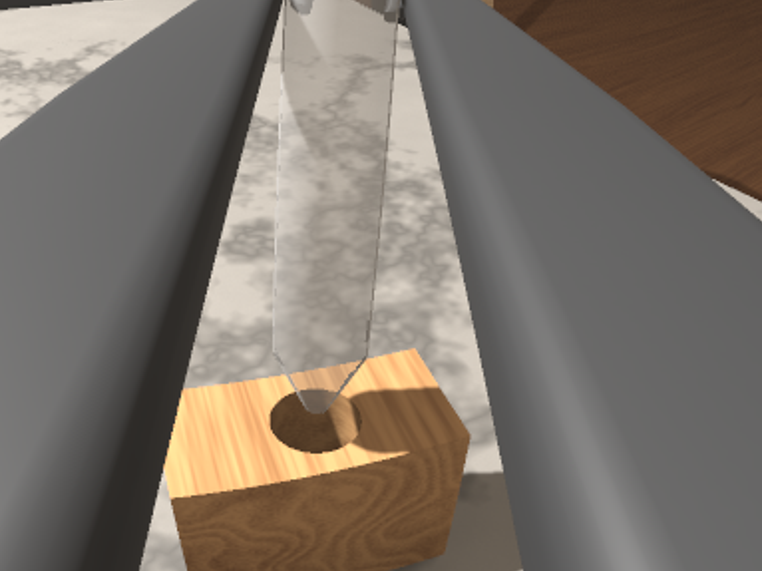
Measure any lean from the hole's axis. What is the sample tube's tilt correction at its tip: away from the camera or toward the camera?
The tip needs 4° away from the camera.

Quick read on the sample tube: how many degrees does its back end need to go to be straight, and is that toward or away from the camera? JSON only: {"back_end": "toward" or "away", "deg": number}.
{"back_end": "toward", "deg": 4}

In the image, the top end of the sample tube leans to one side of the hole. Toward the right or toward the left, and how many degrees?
Toward the right, 2°
